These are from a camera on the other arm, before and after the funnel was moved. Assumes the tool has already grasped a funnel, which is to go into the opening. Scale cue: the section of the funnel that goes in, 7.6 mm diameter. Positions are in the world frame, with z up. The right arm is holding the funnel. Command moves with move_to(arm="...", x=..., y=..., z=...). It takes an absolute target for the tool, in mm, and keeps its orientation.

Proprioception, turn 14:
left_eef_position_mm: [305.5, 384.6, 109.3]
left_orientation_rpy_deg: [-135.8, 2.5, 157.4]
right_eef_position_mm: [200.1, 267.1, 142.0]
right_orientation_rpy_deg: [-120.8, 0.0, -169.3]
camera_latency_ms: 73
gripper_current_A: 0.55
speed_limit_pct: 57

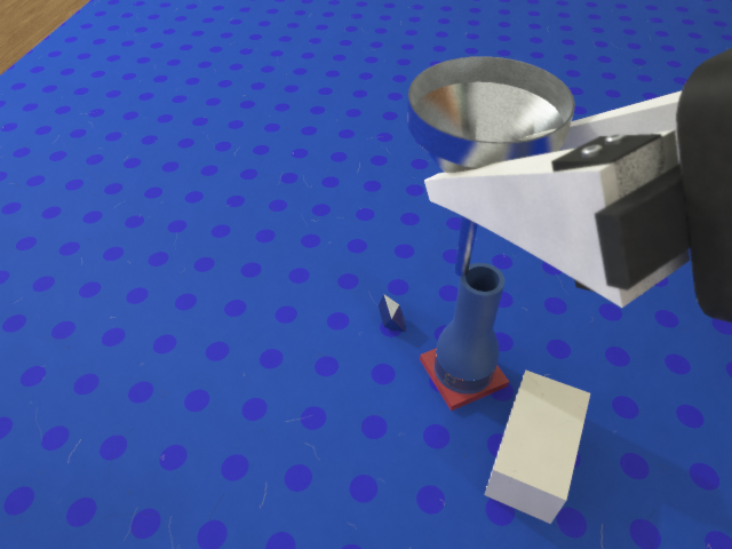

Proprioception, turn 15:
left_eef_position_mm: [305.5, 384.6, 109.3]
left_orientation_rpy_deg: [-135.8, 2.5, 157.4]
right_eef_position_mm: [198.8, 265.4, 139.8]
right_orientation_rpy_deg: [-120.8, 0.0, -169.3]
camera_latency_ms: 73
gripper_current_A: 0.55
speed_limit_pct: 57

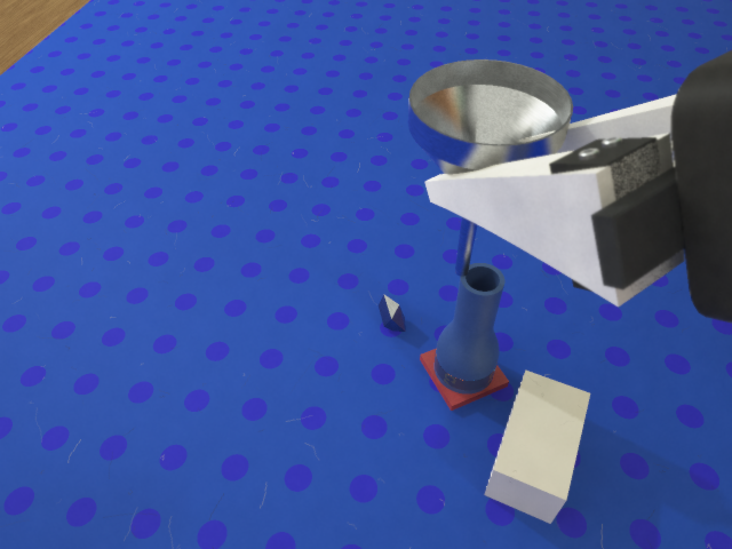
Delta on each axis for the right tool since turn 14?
[-1.3, -1.7, -2.2]
